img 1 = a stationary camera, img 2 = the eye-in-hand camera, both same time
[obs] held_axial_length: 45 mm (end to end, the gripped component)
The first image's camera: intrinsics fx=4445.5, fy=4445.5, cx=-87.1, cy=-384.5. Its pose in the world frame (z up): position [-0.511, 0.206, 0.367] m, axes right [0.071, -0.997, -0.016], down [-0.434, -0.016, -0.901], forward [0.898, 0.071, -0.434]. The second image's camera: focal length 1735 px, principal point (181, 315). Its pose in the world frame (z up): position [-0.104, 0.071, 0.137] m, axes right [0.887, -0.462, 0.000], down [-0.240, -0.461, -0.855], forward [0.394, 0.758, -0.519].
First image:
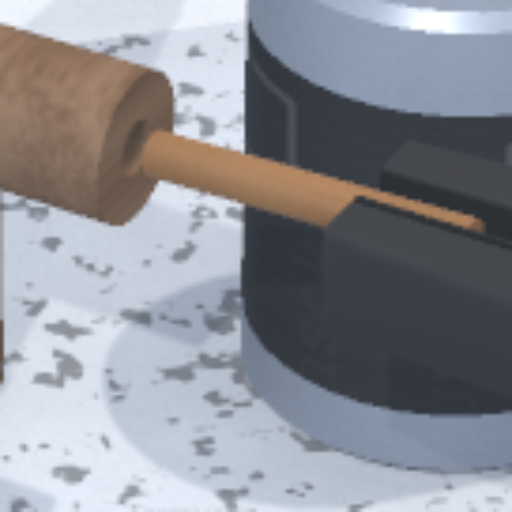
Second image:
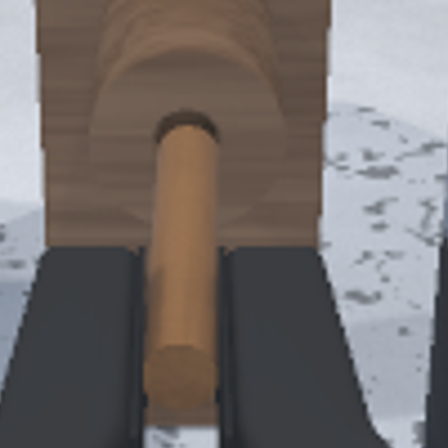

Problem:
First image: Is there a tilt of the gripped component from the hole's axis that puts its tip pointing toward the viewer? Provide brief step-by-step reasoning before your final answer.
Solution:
If it were straight, the gripped component would be seen about 66° from end-on
It's seen about 64° from end-on
Its tail end leans 66 - 64 = 2° toward the viewer, so its tip points away from the viewer
Final answer: No
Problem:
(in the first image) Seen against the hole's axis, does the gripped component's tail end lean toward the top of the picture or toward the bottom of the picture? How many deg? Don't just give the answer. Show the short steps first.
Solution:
Tip at (154, 153)
20 mm back along its center line: (292, 192)
If it were straight, that would be at (294, 196)
The difference has a component of 3.7 px toward the top of the picture
At about 8.01 px/mm, that's 3.7 / 8.01 = 0.5 mm
Its tail end leans asin(0.5 / 20) = 1° that way, so its tip points toward the bottom of the picture
Final answer: 1 degree up
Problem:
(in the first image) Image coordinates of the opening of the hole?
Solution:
(136, 148)
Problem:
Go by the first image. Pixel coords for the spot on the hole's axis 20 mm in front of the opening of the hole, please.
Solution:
(275, 191)
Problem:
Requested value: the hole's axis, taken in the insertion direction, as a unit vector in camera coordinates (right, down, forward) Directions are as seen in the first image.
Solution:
[-0.85, -0.21, 0.48]
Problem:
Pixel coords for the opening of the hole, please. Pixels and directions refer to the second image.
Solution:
(187, 143)
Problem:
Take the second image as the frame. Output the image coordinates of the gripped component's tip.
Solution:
(187, 153)
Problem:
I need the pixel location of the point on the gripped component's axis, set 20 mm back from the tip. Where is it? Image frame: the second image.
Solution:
(184, 239)
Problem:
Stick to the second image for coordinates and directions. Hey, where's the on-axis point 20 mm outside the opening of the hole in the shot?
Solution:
(188, 234)
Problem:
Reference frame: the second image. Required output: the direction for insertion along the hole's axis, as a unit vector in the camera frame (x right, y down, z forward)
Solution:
[0.00, -0.52, 0.85]
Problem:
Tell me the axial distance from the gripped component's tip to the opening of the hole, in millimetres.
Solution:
2.6
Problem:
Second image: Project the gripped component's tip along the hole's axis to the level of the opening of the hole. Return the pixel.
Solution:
(187, 143)
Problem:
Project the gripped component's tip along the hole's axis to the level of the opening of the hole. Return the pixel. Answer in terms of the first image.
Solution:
(136, 147)
